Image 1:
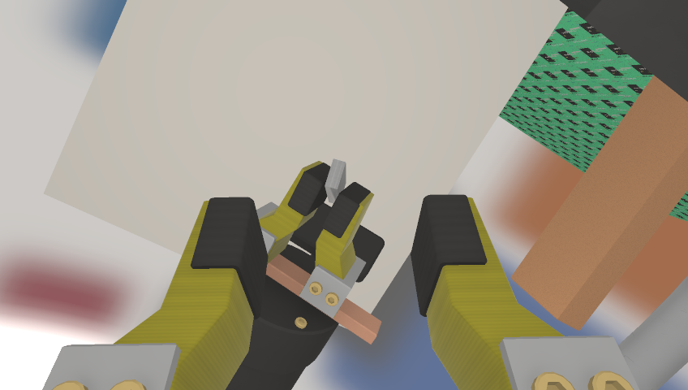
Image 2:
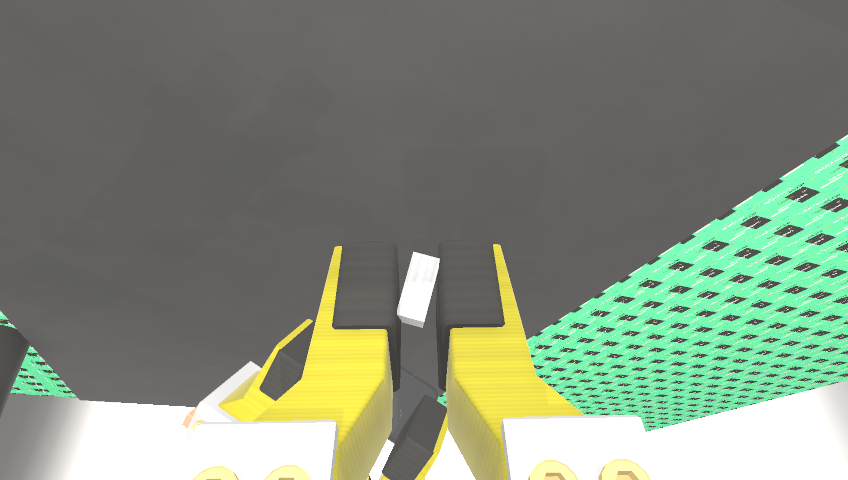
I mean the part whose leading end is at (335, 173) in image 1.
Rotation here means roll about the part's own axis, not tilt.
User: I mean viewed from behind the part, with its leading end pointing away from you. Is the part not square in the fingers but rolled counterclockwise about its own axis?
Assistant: no
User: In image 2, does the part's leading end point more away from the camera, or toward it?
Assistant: away
